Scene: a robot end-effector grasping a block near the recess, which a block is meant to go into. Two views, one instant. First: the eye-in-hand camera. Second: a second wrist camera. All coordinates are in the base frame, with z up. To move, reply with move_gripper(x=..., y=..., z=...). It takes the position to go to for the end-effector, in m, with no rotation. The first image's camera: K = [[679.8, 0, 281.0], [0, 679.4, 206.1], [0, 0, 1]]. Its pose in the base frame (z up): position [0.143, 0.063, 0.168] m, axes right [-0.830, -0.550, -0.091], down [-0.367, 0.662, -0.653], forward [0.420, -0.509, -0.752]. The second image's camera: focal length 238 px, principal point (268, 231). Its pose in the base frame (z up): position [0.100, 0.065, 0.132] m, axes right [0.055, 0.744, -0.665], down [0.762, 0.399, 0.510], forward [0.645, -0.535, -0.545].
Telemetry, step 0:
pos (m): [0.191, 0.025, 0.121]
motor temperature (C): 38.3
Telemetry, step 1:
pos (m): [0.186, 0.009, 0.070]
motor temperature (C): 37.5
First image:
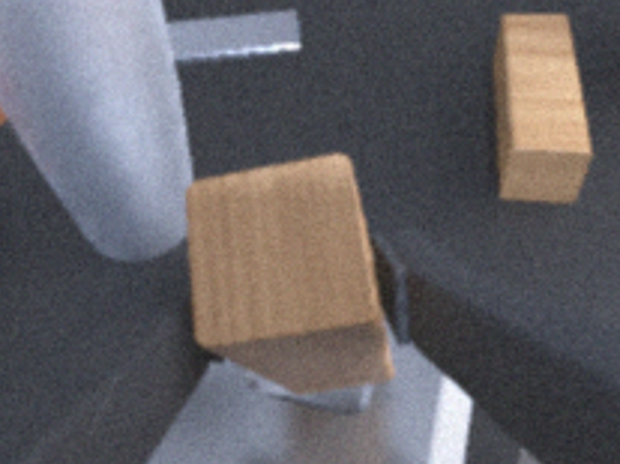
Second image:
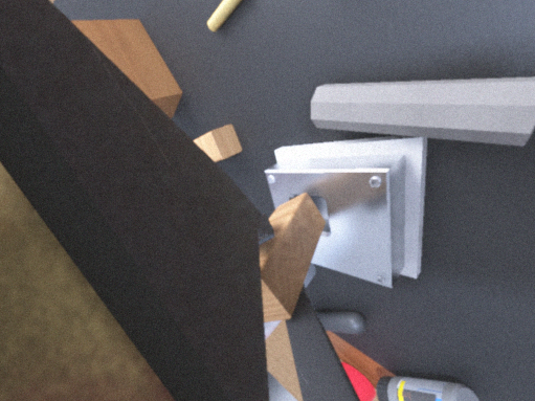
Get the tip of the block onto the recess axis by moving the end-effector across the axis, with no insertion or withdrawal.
move_gripper(x=0.190, y=0.010, z=0.070)
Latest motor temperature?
37.5 C
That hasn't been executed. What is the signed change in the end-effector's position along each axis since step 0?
[-0.005, -0.016, -0.051]
